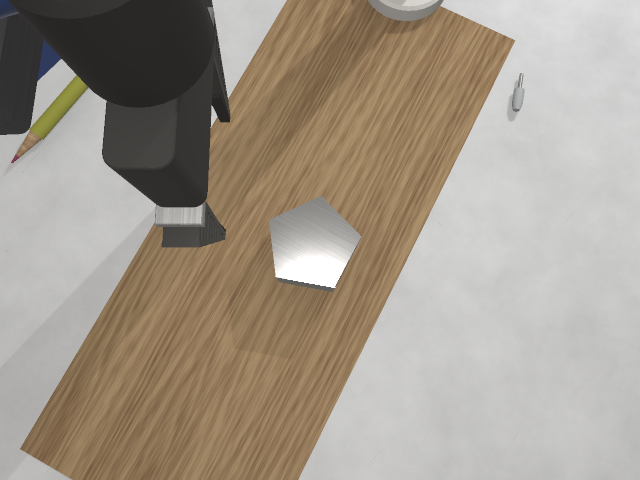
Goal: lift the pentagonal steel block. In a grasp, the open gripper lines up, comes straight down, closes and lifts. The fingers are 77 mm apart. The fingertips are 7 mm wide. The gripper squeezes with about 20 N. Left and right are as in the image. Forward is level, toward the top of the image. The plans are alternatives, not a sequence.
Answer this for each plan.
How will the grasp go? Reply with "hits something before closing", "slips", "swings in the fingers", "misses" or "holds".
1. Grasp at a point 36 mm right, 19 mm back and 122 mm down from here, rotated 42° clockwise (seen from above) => hits something before closing
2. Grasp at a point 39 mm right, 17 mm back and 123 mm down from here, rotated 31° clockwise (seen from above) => slips
